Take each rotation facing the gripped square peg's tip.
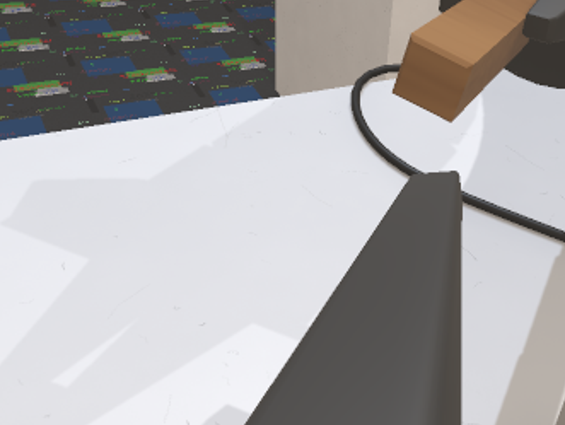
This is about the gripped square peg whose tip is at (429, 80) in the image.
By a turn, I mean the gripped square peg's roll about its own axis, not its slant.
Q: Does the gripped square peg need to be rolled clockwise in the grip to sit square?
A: no
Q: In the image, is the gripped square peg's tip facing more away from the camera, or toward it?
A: toward
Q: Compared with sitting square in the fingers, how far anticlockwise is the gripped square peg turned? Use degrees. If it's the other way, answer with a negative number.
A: -10
